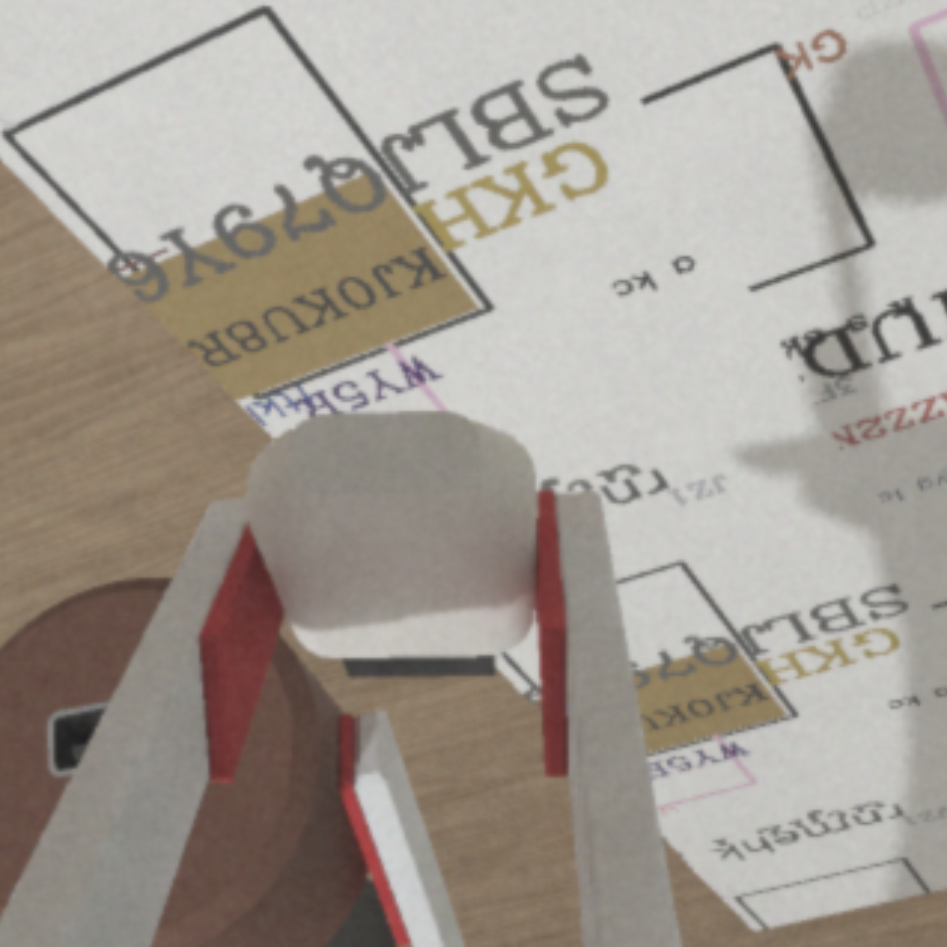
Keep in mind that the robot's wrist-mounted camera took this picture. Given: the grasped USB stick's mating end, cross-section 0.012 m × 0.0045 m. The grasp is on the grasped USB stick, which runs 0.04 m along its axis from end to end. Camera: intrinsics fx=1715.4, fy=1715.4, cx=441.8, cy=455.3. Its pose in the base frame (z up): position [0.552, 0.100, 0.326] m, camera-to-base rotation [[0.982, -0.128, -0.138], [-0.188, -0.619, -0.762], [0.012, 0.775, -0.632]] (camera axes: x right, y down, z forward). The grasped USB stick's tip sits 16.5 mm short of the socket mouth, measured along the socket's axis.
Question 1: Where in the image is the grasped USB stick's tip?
(422, 651)
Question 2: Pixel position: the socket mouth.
(119, 732)
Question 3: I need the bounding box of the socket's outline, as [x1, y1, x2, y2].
[52, 692, 187, 772]
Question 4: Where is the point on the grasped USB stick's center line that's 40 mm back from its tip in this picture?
(384, 455)
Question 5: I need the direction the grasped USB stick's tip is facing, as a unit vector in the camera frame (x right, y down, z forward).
[0.05, 0.40, 0.92]
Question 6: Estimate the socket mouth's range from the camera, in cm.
16.4 cm
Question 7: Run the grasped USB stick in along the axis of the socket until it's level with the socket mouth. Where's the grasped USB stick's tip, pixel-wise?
(457, 709)
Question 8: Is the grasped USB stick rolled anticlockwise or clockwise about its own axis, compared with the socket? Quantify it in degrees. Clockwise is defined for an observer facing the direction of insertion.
Clockwise, 8°
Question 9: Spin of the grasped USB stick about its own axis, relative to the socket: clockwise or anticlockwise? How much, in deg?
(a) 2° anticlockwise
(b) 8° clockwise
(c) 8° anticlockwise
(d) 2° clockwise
b
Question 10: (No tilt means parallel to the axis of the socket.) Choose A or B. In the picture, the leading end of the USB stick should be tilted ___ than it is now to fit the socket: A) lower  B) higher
A
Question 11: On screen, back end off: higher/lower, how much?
Lower, 2°
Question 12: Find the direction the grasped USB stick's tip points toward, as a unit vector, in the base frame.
[-0.13, -0.95, -0.27]
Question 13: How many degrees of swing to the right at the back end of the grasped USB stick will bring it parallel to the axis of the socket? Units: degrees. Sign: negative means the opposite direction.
-8
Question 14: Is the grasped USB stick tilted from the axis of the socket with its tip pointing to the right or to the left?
Left
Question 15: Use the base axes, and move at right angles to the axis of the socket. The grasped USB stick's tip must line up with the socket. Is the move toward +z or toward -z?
-z
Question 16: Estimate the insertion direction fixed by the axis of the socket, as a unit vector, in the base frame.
[0.00, -0.97, -0.24]
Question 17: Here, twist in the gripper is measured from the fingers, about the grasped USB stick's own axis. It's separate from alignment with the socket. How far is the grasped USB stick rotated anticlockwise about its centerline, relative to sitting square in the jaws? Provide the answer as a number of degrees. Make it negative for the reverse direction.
0
